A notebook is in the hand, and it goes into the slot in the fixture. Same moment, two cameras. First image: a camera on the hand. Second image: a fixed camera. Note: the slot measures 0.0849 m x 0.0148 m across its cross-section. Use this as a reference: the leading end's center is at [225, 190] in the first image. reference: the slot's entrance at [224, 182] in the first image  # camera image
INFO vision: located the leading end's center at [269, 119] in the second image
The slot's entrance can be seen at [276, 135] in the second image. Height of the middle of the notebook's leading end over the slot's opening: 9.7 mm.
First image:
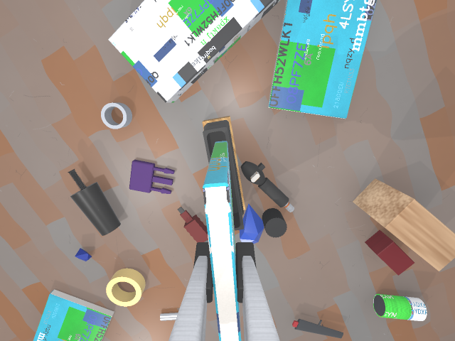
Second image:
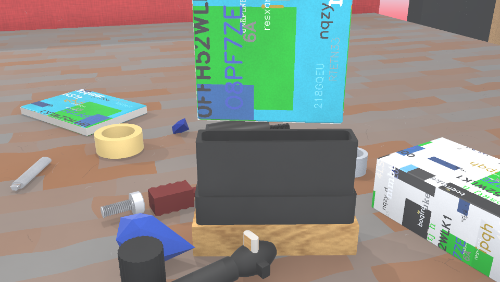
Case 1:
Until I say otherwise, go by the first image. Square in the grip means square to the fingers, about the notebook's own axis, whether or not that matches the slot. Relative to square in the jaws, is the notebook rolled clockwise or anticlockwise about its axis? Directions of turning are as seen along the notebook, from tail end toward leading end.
Anticlockwise
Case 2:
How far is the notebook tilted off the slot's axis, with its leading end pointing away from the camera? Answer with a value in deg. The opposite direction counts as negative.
0
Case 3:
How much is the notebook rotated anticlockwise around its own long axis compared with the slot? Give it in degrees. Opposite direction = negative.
-5
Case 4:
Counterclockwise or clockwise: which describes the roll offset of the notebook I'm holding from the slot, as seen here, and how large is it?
Clockwise, 5°.
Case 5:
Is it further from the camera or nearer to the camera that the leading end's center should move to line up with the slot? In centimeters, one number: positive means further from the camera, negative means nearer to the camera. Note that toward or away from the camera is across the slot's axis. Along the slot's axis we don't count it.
-0.38
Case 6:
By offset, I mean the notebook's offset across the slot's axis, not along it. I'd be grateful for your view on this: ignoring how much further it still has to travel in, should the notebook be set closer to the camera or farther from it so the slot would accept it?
closer
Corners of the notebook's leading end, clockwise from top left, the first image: [216, 142], [226, 141], [233, 234], [224, 235]
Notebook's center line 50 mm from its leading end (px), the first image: [224, 216]
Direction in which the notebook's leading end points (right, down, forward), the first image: [0.00, -0.28, 0.96]
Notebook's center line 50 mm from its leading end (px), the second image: [271, 28]
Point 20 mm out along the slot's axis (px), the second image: [276, 101]
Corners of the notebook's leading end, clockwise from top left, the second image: [200, 115], [340, 119], [341, 123], [198, 119]
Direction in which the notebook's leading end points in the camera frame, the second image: [0.00, 0.92, 0.39]
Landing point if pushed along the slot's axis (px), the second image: [269, 135]
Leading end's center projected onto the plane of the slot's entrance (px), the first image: [225, 187]
